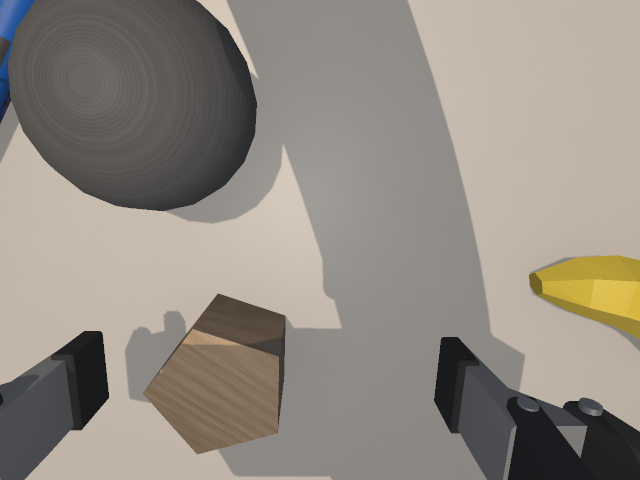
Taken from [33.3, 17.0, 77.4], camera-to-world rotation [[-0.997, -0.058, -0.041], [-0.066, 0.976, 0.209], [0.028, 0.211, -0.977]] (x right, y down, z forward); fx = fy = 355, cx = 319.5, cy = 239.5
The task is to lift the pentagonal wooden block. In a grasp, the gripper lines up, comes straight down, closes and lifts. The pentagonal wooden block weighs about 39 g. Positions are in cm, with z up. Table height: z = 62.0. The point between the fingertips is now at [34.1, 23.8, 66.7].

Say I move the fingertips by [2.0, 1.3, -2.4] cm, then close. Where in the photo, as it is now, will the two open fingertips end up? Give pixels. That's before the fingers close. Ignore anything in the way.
[91, 358] and [363, 362]

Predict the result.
It's held firmly, and lifts cleanly.
